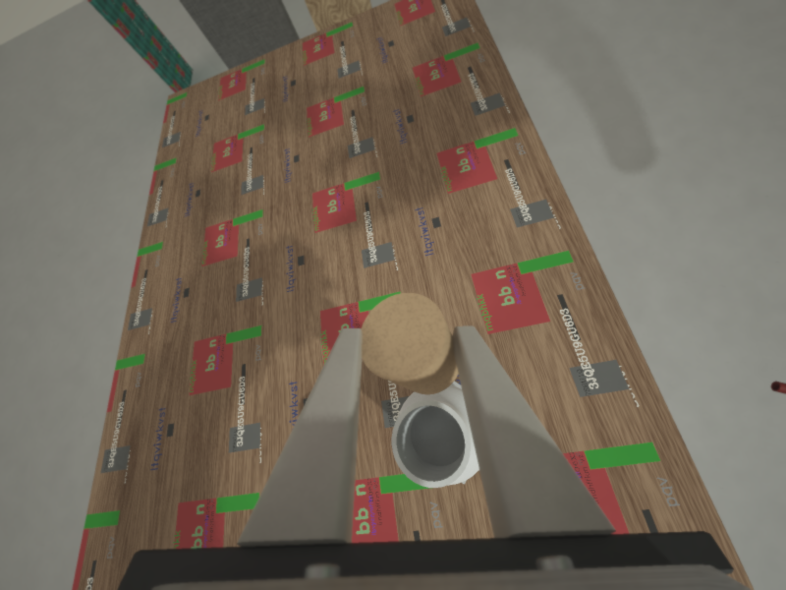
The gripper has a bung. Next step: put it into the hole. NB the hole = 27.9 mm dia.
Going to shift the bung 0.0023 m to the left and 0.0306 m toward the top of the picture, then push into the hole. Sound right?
No. That move goes the wrong way. Tilt the bung's back end 9° to the right and 9° toward the bottom of the picture, pivoting on its leading end. Move the bung 0.0023 m to the left and 0.0306 m toward the bottom of the picture. Then slide it straight in.
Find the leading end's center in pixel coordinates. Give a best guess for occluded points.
(428, 361)
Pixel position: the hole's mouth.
(429, 442)
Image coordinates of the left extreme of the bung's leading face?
(398, 363)
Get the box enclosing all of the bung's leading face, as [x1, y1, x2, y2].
[398, 331, 460, 394]
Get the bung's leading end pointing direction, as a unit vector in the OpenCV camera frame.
[0.38, 0.45, 0.81]
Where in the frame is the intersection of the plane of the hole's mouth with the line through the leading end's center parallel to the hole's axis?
(431, 365)
